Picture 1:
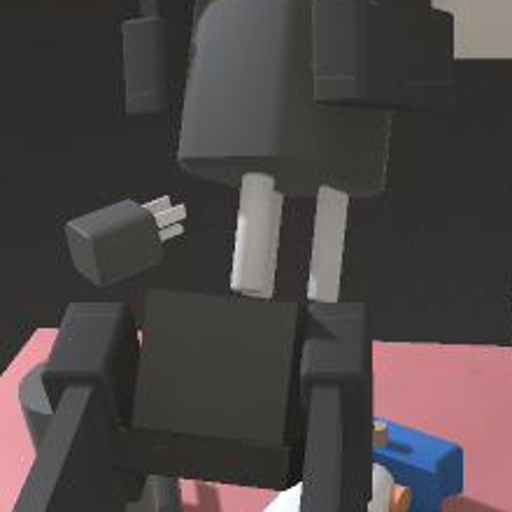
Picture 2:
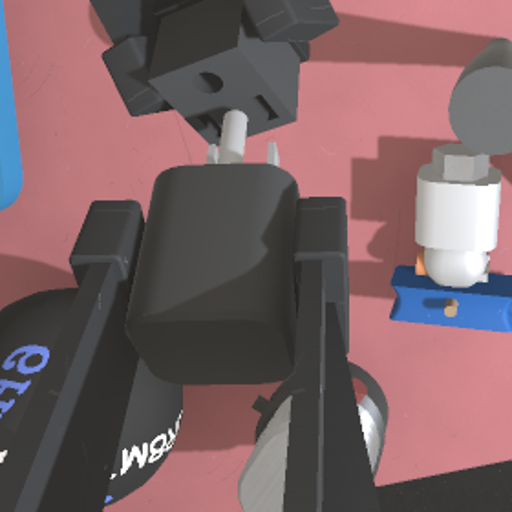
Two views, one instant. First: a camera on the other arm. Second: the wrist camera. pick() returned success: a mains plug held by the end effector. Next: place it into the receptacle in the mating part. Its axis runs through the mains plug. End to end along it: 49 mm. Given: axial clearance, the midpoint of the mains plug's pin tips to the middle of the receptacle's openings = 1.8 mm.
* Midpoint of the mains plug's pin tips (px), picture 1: (269, 296)
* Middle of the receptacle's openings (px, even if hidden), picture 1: (244, 302)
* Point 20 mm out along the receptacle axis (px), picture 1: (260, 166)
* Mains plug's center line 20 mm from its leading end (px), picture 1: (283, 167)
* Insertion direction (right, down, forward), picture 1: [-0.11, 0.99, -0.06]
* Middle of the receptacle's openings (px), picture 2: (224, 101)
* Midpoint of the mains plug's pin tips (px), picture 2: (240, 135)
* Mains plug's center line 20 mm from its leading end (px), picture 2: (231, 213)
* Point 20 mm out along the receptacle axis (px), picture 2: (213, 180)
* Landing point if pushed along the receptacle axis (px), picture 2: (241, 129)
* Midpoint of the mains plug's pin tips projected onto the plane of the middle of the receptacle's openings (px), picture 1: (268, 307)

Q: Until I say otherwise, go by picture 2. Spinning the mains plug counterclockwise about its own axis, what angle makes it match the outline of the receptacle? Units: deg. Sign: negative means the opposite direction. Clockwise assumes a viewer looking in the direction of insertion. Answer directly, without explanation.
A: 22

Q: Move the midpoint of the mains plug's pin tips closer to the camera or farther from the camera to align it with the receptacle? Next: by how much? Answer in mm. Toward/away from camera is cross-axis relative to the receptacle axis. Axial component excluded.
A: 8 mm closer

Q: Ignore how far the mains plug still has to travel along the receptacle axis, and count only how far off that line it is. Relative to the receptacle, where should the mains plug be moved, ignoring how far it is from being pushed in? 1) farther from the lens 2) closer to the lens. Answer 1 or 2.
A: 2

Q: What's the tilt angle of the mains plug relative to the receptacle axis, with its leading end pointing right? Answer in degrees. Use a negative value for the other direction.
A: 0

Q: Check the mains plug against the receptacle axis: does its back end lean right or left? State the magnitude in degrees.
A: 0°

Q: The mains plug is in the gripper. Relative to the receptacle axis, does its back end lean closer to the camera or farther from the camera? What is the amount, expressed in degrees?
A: 1° closer

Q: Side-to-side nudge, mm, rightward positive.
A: -4 mm

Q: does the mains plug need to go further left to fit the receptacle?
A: yes

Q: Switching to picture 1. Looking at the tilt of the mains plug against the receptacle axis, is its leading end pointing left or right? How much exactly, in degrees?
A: 0°
